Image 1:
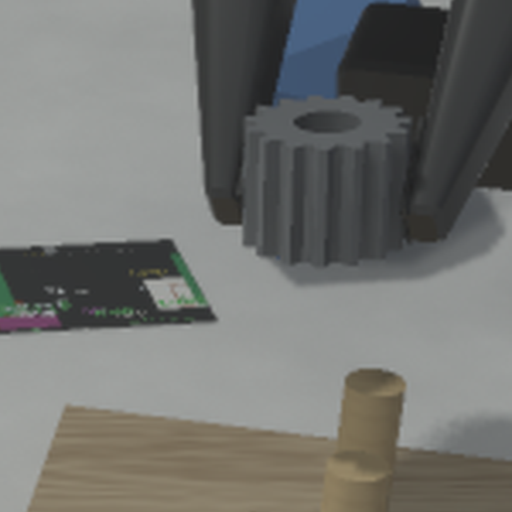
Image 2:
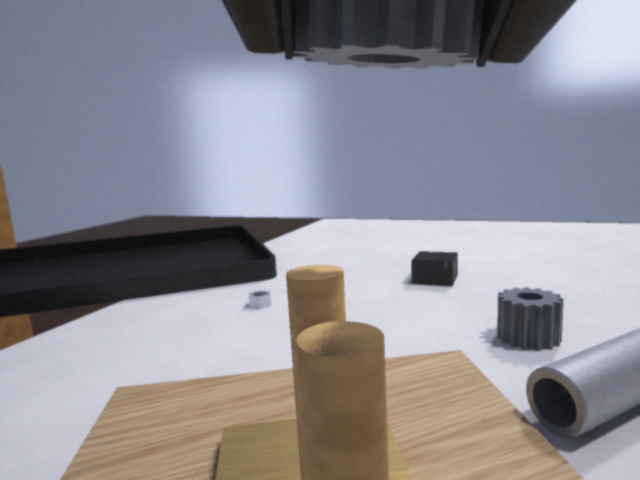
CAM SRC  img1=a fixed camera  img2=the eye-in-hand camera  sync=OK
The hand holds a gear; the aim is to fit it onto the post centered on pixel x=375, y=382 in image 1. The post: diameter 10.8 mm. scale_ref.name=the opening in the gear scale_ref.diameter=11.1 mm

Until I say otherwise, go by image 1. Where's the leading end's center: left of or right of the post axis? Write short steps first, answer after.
Leading end at [323, 238], post at [375, 382]
Gap along the axis ≈ 35.4 mm
Pushed straight on, it lands at [300, 424]
Its miss has a component of 68.6 px left
Scale that way ≈ 5.73 px/mm
Offset = 68.6 / 5.73 = 12.0 mm
Final answer: Left

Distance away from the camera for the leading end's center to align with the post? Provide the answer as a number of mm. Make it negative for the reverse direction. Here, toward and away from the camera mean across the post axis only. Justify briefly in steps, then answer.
Image 1: leading end at [323, 238], post at [375, 382]
Image 2: leading end at [383, 59], post at [340, 337]
Let g be the gap along the axis, d the offset away from image 1's camera, and s the offset to the right in image 1
s ≈ -12.0 mm
In image 1 it looks 22.9 mm out along the axis: 0.89 g + 0.46 d + 0.01 s = 22.9
In image 2 it looks 40.6 mm out along the axis: 0.92 g - 0.39 d - 0.07 s = 40.6
Solving: g = 35.4 mm, d = -18.4 mm
Final answer: 18.4

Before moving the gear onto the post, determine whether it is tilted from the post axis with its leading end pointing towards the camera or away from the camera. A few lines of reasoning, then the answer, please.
Leading end at [323, 238]
20 mm back along its center line: [327, 123]
If it were straight, that would be at [337, 126]
The difference has a component of 3.1 px away from the camera
At about 2.43 px/mm, that's 3.1 / 2.43 = 1.3 mm
Its rear end leans asin(1.3 / 20) = 4° that way, so its leading end points towards the camera
Final answer: Towards

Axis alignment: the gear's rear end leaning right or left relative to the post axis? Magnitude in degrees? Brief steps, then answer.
Leading end at [323, 238]
20 mm back along its center line: [327, 123]
If it were straight, that would be at [337, 126]
The difference has a component of 9.8 px left
At about 6.12 px/mm, that's 9.8 / 6.12 = 1.6 mm
Its rear end leans asin(1.6 / 20) = 5° that way, so its leading end points right
Final answer: Left, 5°
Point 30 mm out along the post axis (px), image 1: [396, 227]
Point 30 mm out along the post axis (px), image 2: [327, 83]
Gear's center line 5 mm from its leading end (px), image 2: [385, 23]
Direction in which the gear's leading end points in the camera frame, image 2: [-0.04, 0.97, 0.25]
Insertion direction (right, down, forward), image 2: [0.05, 0.98, 0.20]
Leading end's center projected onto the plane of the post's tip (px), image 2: [389, 285]

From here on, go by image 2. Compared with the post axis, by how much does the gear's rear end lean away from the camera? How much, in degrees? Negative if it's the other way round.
-2
